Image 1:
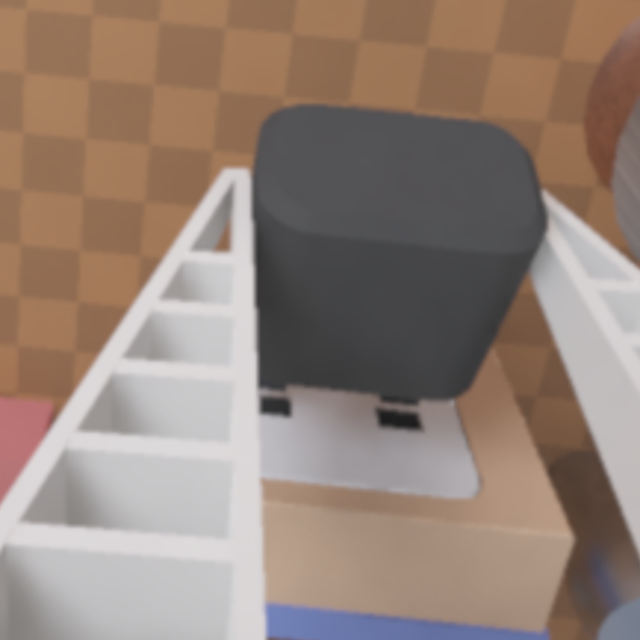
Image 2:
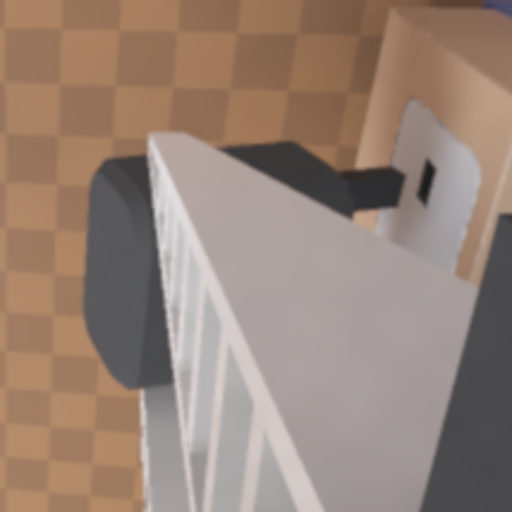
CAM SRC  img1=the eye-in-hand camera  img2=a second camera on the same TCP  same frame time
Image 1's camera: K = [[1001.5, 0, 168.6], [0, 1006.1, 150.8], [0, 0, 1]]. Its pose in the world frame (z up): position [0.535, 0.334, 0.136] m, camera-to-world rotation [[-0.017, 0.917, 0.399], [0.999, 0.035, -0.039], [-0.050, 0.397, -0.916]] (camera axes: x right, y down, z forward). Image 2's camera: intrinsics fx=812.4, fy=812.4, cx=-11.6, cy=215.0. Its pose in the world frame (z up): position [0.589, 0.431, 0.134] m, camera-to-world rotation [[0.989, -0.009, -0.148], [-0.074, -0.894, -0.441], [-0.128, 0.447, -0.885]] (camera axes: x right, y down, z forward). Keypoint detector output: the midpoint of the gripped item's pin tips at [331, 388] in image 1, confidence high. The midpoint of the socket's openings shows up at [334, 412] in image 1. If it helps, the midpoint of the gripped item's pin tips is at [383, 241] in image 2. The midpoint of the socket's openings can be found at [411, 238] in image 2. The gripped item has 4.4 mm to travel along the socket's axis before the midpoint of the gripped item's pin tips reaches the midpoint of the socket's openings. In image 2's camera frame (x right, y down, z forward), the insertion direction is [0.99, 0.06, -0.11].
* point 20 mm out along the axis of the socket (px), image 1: [353, 311]
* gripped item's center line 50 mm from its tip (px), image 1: [397, 179]
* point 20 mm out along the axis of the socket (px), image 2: [295, 231]
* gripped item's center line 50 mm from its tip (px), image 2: [122, 274]
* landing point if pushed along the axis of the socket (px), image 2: [409, 242]
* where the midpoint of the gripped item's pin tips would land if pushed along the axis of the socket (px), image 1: [327, 410]
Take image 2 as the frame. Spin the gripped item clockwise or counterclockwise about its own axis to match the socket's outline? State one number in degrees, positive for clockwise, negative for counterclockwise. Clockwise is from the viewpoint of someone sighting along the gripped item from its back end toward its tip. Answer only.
0
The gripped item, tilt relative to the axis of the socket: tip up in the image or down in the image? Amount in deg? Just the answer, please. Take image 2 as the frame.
up, 9°
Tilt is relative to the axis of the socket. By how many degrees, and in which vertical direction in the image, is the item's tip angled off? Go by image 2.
9° up
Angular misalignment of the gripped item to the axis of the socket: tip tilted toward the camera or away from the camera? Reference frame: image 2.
away
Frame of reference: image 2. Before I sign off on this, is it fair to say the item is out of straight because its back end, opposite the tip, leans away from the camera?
No
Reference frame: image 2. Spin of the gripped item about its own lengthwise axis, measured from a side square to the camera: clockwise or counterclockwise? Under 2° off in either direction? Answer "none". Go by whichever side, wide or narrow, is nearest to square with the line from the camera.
clockwise
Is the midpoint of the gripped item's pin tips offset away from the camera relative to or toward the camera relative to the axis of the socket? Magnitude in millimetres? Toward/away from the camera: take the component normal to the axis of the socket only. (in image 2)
away, 0.8 mm
